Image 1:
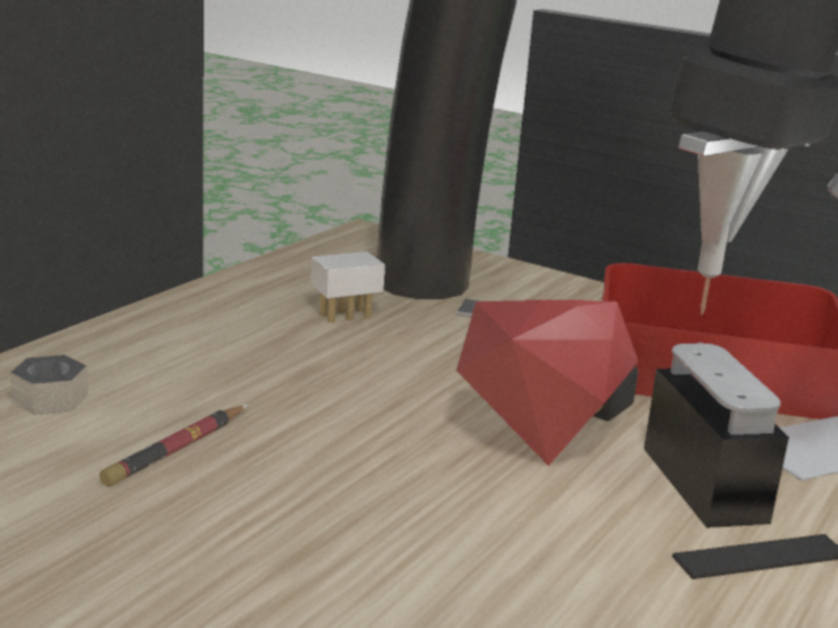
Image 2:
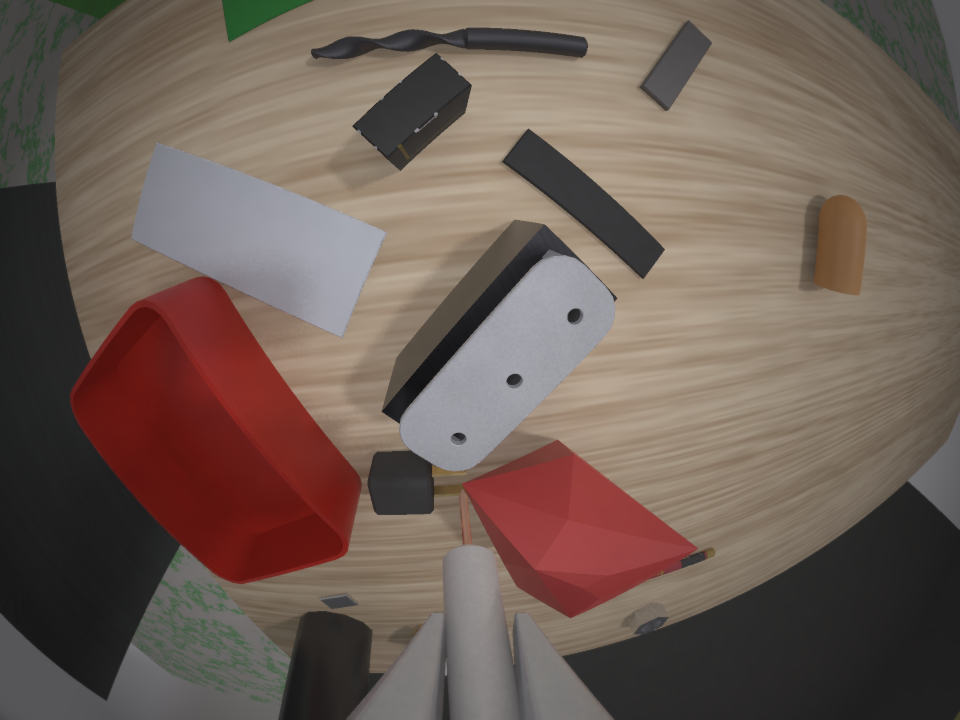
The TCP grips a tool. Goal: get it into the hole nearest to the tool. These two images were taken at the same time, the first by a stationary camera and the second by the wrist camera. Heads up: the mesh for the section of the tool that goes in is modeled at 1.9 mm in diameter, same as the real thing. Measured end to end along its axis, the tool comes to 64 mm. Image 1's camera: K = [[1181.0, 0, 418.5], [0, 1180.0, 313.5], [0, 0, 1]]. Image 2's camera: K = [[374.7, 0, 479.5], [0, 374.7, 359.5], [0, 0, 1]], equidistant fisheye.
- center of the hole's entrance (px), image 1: [697, 353]
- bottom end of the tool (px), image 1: [701, 314]
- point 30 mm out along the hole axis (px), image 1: [707, 294]
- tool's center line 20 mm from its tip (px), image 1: [708, 274]
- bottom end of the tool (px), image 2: [462, 489]
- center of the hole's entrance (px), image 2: [458, 439]
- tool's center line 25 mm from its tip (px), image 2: [470, 574]
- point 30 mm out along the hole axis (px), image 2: [465, 517]
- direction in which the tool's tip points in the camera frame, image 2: [-0.09, -0.38, 0.92]
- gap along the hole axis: 20 mm
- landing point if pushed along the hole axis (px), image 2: [458, 442]
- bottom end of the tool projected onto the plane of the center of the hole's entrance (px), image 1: [695, 352]
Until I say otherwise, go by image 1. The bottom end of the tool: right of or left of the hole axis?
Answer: left
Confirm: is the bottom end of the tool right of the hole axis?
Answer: no
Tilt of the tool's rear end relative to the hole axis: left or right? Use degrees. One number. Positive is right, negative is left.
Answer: 0
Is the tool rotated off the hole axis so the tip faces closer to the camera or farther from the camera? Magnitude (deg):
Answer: 0°
